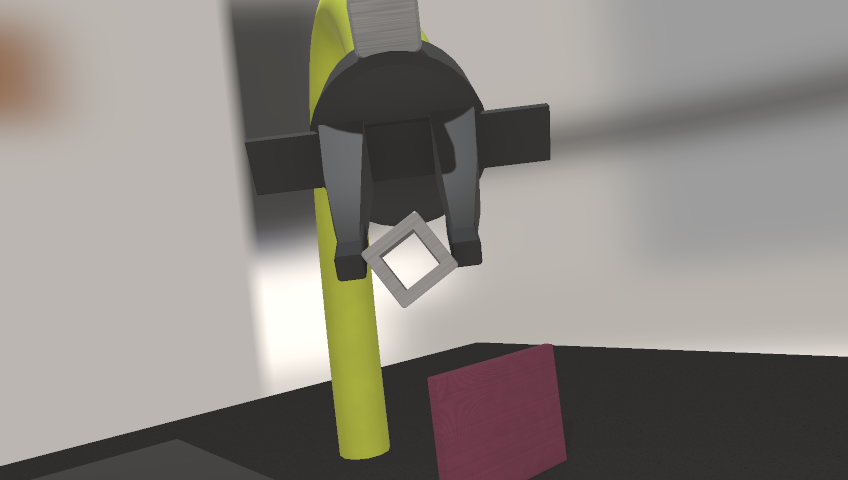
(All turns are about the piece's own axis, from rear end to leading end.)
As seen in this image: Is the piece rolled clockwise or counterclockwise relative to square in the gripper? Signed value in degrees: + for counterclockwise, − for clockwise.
32

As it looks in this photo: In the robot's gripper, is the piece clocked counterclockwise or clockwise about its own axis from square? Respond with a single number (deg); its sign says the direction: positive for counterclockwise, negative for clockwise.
32
